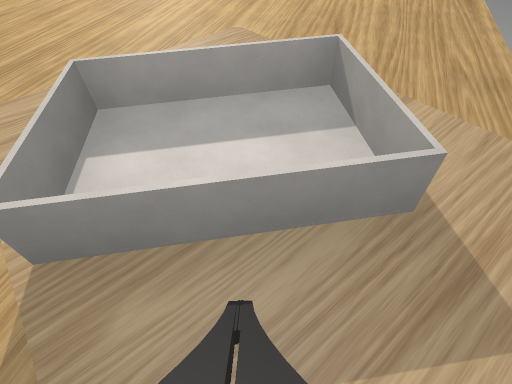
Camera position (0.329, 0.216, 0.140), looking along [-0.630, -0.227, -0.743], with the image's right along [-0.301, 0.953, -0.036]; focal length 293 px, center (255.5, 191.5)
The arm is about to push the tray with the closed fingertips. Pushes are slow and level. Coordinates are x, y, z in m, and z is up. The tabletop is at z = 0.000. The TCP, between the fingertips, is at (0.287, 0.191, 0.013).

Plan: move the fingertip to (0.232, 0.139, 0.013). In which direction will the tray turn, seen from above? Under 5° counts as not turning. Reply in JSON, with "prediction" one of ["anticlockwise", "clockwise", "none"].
{"prediction": "clockwise"}
